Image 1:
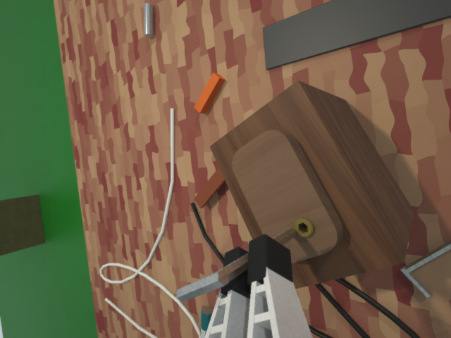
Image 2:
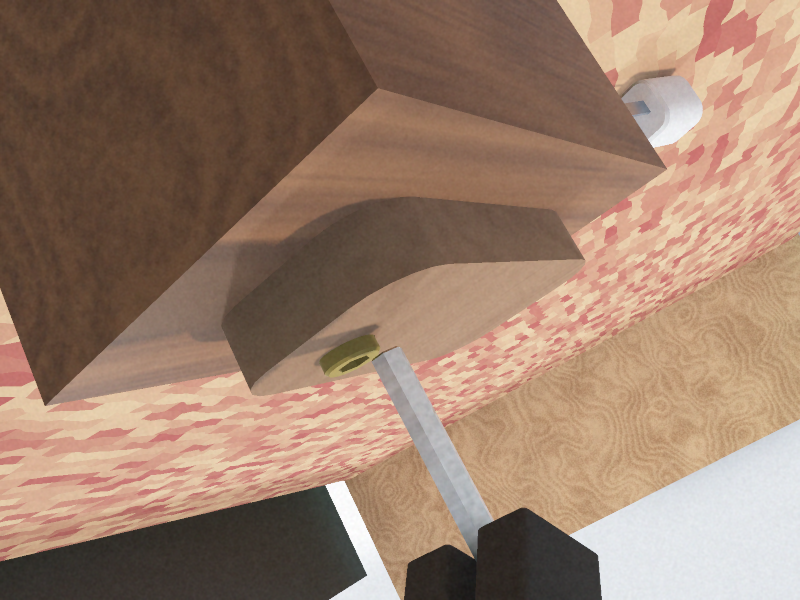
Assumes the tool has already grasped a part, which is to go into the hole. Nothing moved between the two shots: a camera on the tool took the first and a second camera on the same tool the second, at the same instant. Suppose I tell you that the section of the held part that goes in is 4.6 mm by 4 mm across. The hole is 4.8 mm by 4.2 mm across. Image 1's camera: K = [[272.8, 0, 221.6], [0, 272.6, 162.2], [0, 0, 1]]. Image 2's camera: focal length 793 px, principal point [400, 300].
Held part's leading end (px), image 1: [291, 232]
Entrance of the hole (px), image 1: [303, 228]
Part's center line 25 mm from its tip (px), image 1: [263, 250]
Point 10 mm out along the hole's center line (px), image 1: [293, 235]
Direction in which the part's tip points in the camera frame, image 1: [0.61, -0.06, 0.79]
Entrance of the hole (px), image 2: [354, 364]
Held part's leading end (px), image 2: [385, 353]
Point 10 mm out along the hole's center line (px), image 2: [387, 432]
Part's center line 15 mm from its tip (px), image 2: [441, 458]
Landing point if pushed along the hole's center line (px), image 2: [381, 344]
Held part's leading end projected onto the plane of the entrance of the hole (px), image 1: [292, 232]
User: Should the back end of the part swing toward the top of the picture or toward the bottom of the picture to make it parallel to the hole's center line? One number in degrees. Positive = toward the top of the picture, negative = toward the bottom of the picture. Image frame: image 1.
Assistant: -1
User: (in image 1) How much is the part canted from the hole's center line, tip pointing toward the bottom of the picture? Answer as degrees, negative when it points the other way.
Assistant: 1
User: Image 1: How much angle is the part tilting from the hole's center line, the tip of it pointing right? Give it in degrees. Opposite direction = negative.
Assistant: 1
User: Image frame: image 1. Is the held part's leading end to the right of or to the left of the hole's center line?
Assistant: Left
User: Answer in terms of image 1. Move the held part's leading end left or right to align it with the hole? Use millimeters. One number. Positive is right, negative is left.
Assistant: 5
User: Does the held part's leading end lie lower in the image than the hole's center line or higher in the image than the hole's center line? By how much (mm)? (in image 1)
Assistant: 3 mm lower
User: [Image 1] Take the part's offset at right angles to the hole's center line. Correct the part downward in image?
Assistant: No
